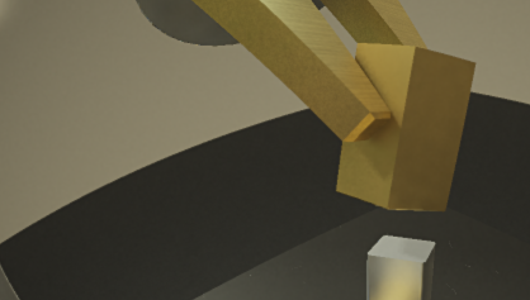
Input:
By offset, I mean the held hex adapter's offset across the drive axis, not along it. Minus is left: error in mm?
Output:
-2.5 mm

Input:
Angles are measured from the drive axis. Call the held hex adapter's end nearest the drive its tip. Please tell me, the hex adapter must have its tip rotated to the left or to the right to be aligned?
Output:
To the right.
